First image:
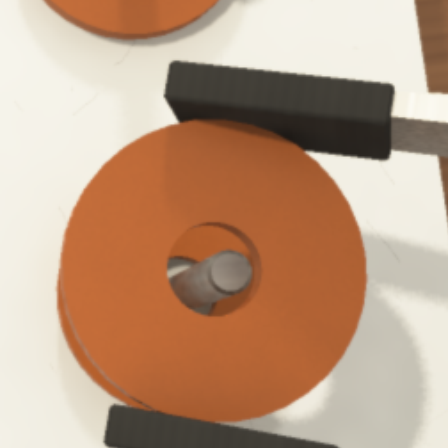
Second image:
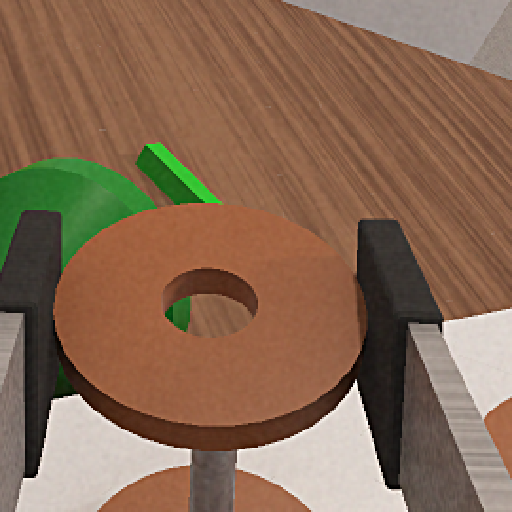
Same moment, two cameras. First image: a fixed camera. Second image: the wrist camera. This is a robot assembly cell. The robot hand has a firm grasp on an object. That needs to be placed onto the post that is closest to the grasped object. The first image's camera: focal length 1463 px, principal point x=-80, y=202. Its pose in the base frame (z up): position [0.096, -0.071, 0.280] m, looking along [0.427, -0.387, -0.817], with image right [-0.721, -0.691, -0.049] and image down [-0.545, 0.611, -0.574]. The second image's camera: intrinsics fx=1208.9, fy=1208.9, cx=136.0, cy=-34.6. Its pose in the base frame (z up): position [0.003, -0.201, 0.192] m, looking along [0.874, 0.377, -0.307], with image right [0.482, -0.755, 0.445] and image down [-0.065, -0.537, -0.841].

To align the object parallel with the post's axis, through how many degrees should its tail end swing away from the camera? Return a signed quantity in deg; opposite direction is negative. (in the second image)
0

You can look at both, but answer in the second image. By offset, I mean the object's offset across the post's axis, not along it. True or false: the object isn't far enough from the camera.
False

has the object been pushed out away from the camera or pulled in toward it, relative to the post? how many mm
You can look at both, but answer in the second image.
pushed out away from the camera, 3.9 mm

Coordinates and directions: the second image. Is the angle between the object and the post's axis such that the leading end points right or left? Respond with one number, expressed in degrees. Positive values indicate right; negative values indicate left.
+1

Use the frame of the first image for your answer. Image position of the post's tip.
x=230, y=272

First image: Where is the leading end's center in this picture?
x=208, y=271

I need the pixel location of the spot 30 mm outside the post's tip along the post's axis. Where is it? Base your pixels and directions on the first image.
x=280, y=250

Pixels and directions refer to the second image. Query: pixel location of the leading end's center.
x=208, y=327

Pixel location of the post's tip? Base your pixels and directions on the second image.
x=216, y=376

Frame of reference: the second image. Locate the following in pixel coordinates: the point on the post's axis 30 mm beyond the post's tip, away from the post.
x=224, y=199

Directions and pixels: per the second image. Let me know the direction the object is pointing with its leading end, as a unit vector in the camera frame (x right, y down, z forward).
[0.01, 0.89, 0.46]

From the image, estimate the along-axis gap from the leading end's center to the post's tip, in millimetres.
4.9

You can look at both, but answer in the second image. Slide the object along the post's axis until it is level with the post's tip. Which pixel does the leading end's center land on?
x=207, y=354

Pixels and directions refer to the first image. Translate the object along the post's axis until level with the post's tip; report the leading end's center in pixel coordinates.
x=201, y=274
